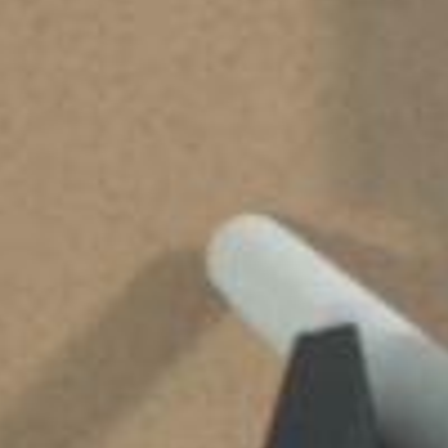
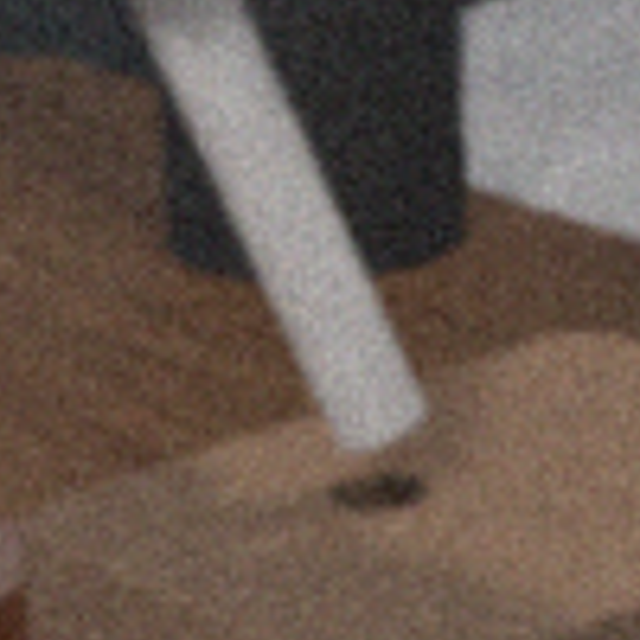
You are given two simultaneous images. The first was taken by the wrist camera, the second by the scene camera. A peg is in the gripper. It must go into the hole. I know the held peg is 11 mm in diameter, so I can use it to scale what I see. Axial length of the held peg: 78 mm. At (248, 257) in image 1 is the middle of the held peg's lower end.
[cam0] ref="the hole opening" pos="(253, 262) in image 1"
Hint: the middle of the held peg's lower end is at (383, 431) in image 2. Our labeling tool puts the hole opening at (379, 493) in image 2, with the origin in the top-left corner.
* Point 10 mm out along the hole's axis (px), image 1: (248, 265)
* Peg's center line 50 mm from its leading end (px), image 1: (386, 379)
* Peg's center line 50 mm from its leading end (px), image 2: (209, 51)
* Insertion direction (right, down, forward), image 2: [0.08, 0.89, 0.44]
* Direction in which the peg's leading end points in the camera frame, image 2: [0.44, 0.80, 0.42]
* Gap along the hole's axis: 0.80 cm
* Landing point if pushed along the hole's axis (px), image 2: (385, 494)
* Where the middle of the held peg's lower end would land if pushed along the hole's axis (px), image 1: (252, 254)
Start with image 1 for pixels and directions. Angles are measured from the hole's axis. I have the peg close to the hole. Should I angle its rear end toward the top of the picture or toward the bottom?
Top
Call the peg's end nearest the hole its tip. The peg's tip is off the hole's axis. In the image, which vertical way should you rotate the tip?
Down
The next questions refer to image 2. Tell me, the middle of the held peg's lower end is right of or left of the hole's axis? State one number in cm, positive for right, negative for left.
0.07
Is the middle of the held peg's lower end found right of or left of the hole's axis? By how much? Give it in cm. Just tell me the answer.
Right, 0.07 cm
